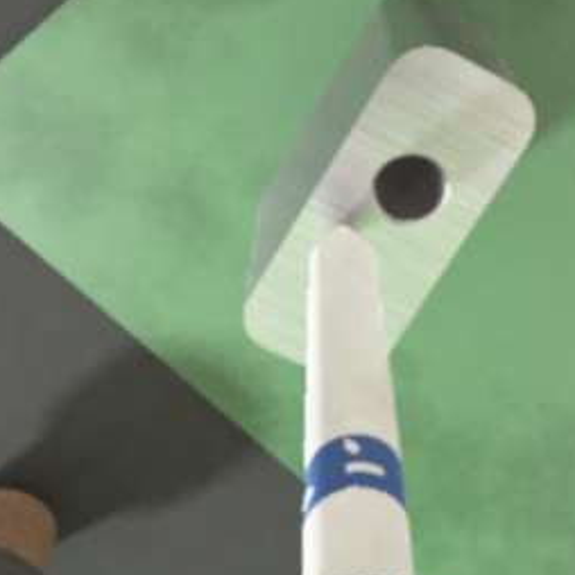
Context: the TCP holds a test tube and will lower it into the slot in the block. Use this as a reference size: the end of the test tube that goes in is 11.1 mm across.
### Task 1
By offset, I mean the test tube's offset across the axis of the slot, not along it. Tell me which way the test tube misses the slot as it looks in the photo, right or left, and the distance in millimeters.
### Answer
Left, 12.9 millimeters
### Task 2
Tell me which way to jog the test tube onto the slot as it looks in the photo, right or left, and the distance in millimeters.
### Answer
Right, 12.9 millimeters
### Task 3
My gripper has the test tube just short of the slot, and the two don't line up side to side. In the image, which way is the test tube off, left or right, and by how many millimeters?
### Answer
Left, 12.9 mm
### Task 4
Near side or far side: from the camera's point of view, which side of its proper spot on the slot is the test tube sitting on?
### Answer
Far side
